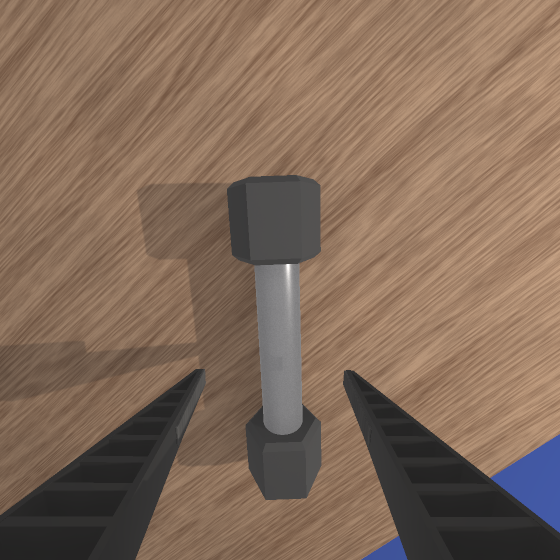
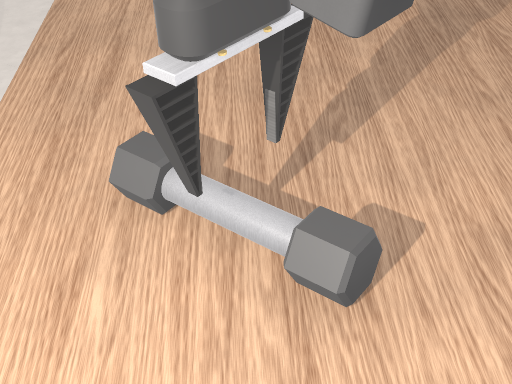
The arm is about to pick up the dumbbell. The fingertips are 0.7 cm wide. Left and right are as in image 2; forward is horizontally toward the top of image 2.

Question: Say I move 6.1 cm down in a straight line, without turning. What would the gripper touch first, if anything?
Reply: The table
